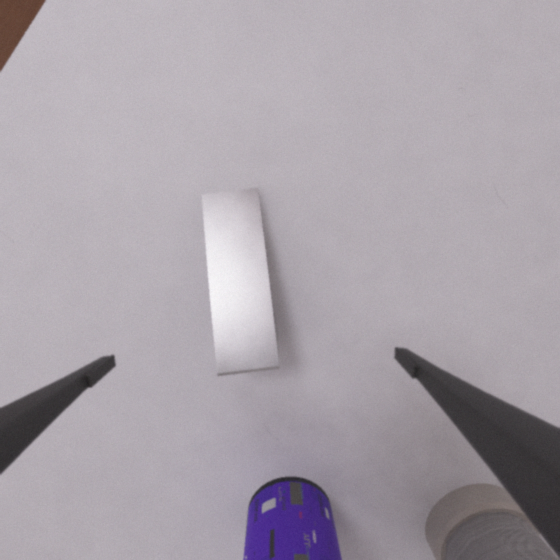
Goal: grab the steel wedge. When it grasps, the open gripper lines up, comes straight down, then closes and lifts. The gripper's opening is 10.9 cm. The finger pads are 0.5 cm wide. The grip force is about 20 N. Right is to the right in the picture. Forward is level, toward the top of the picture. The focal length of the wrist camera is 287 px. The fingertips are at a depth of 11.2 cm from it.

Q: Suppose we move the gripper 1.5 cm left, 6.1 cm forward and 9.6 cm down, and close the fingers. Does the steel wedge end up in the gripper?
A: No.

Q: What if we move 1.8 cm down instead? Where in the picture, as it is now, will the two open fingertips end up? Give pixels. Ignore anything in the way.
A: [136, 341] and [377, 335]

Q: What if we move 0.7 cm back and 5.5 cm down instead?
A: [168, 328] and [354, 323]

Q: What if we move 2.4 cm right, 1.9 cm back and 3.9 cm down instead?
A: [204, 359] and [406, 353]

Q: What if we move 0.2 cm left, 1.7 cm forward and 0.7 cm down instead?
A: [115, 313] and [385, 306]

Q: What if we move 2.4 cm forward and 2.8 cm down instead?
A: [142, 285] and [373, 280]

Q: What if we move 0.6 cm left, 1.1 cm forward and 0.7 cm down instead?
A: [106, 327] and [373, 320]

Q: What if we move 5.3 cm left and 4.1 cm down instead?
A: [55, 324] and [262, 319]

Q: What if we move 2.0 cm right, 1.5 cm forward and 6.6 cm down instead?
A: [205, 285] and [383, 281]
